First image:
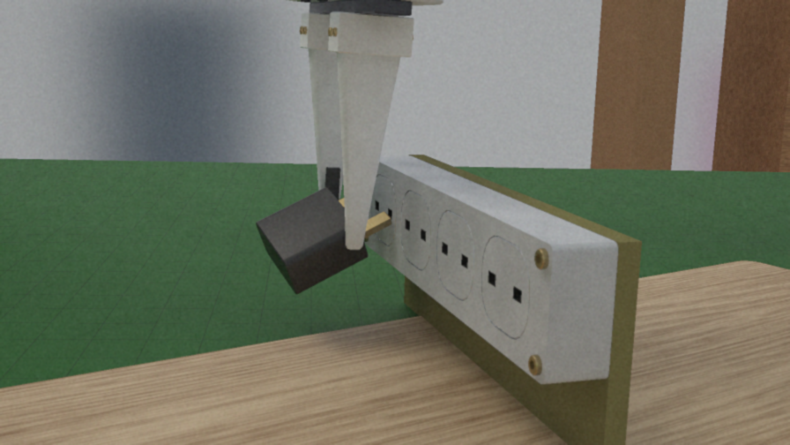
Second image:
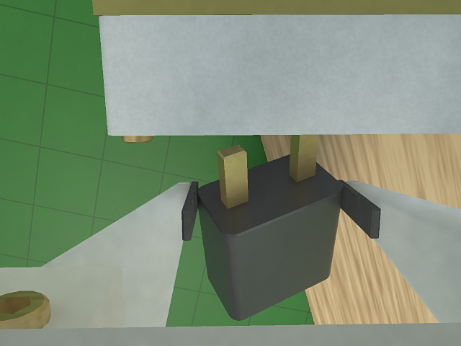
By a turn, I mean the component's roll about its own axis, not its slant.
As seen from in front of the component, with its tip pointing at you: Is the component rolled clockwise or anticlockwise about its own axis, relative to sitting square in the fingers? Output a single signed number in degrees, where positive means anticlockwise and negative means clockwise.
+26

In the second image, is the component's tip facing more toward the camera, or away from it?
Toward

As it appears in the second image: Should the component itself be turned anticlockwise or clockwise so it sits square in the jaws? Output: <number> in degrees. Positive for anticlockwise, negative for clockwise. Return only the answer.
-26

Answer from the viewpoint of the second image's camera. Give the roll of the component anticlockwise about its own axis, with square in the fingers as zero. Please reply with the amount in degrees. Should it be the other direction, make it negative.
+26

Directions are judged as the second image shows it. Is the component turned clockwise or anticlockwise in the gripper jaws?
Anticlockwise
